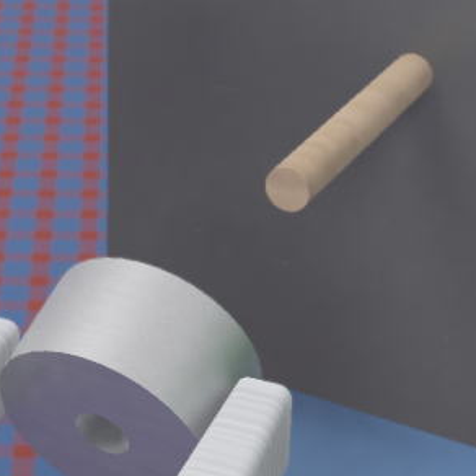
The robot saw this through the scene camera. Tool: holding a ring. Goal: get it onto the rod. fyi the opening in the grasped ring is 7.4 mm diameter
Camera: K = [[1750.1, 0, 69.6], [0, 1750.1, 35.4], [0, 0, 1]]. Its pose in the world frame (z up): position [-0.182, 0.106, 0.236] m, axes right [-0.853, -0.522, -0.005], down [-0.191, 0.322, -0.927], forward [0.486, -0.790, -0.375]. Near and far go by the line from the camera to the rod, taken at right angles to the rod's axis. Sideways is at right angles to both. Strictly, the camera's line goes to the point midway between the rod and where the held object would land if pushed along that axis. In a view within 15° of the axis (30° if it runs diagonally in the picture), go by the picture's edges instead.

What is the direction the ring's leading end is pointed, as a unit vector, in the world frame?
[0.03, -0.94, 0.34]
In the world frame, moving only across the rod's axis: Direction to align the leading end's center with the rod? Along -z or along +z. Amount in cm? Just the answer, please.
0.7 cm +z
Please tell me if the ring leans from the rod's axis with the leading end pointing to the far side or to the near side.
Near side
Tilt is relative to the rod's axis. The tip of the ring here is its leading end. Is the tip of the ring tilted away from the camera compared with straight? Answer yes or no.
no
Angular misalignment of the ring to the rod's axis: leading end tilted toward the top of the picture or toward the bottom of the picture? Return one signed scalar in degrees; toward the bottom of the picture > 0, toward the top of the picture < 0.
-14
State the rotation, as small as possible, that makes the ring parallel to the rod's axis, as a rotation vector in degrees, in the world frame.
[20, 0, -2]
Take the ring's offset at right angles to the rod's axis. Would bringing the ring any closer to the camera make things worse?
No
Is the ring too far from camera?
Yes
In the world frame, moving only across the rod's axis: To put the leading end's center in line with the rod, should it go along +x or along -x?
-x
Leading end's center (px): [158, 337]
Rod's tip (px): [287, 189]
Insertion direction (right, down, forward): [0.52, -0.32, 0.79]
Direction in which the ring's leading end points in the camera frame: [0.46, -0.62, 0.63]
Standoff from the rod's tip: 3.4 cm
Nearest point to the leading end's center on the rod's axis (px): [173, 294]
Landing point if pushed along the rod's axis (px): [271, 230]
